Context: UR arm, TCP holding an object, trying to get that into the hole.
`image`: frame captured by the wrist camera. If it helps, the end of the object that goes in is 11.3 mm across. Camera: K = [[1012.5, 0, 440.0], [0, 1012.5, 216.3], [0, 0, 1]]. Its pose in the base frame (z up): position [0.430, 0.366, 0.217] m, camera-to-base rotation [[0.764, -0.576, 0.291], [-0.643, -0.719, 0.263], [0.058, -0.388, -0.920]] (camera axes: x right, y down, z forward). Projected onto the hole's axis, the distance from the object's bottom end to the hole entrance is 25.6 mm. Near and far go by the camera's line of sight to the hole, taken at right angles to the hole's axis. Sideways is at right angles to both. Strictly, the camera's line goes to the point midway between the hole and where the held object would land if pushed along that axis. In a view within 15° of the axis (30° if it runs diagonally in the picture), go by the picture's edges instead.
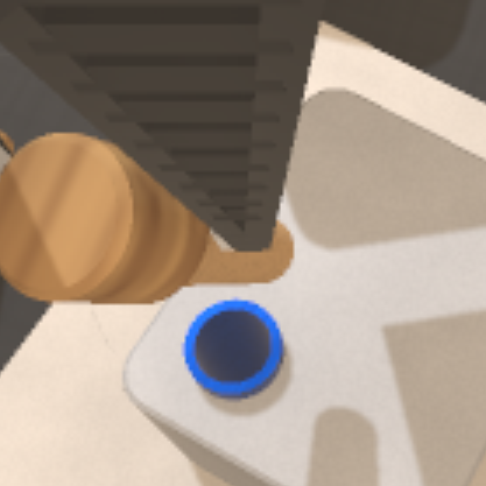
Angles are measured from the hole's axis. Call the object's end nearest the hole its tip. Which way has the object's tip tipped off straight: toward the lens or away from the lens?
Away from the lens, by 8°.
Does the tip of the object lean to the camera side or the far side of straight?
It leans to the far side, by 8°.
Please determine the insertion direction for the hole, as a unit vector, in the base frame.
[0.00, 0.00, -1.00]
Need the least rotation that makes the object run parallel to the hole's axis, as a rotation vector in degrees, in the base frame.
[0, 25, 0]
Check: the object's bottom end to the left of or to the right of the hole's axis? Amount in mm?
8.6 mm right
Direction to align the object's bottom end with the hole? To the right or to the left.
Left
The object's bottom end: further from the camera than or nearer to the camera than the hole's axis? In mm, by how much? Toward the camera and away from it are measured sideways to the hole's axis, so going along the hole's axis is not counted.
2.8 mm further
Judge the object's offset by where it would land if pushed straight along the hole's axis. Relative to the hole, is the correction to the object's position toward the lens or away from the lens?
Toward the lens
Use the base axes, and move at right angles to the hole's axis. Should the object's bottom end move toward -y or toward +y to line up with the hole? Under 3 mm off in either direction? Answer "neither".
neither
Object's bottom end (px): (263, 250)
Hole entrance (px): (233, 345)
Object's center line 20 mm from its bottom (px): (185, 237)
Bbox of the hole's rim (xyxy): [194, 309, 271, 383]
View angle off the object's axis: 26 degrees
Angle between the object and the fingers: 21 degrees
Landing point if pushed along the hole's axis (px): (279, 308)
